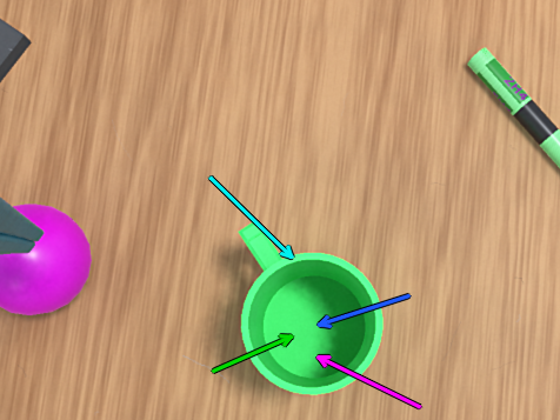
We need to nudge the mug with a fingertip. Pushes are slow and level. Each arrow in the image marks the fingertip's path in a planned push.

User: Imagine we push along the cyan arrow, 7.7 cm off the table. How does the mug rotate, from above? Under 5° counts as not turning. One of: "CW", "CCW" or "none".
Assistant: CW
